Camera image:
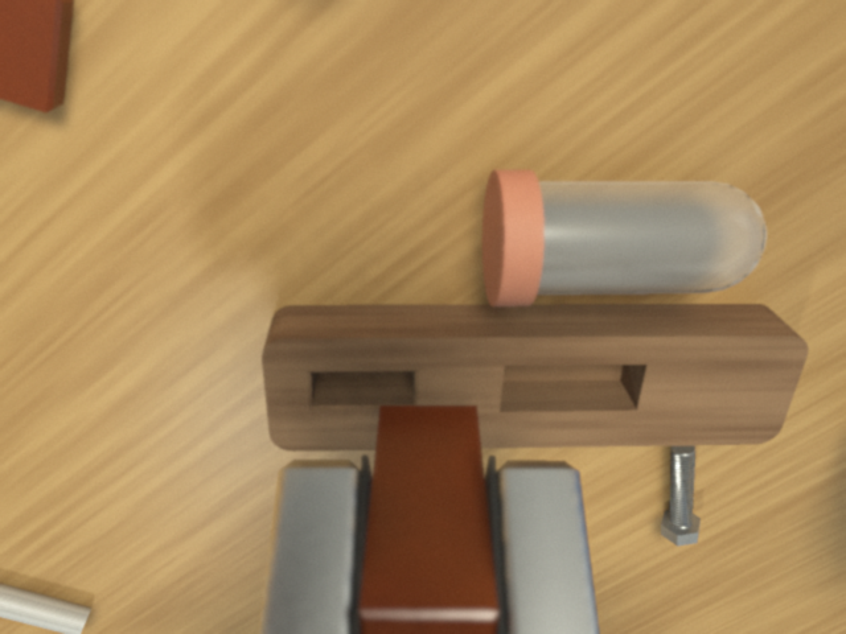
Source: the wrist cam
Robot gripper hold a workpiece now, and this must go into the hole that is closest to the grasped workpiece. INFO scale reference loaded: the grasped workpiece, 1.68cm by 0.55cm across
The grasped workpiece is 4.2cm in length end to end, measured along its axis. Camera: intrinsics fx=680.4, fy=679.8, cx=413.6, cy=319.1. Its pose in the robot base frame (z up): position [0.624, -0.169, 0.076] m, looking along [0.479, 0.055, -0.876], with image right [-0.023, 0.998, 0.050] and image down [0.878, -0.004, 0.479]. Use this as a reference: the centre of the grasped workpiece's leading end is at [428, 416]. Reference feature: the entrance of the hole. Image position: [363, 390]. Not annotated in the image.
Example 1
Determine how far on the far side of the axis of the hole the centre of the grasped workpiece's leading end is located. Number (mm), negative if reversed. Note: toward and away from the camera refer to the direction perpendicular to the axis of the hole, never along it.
2.7
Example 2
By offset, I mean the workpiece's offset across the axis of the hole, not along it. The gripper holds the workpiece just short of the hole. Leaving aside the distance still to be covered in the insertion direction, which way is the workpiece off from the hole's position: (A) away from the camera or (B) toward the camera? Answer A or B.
A
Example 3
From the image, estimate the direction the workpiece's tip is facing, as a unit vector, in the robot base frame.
[-0.03, 0.07, -1.00]
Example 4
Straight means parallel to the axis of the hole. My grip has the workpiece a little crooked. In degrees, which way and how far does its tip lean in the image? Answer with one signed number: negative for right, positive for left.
-4°
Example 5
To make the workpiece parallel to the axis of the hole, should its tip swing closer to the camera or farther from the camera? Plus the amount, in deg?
1° farther
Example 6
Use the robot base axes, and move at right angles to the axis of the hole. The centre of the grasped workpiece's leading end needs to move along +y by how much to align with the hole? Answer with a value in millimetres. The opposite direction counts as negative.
-11.4
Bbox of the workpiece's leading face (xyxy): [383, 406, 473, 425]
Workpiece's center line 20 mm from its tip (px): [428, 499]
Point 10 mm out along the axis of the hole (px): [362, 424]
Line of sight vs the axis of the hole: 35°
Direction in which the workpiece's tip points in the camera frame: [0.02, -0.50, 0.87]
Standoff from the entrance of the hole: 5.0 mm
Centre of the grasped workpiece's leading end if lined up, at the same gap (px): [363, 406]
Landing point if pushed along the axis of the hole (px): [426, 399]
